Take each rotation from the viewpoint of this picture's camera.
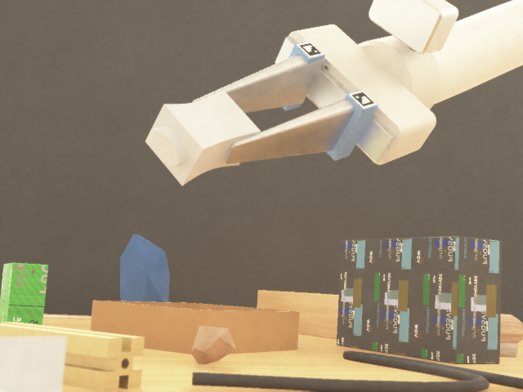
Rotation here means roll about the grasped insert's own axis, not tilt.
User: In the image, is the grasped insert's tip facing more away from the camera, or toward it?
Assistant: toward
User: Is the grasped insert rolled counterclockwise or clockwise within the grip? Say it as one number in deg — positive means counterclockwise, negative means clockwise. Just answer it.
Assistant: -4.8
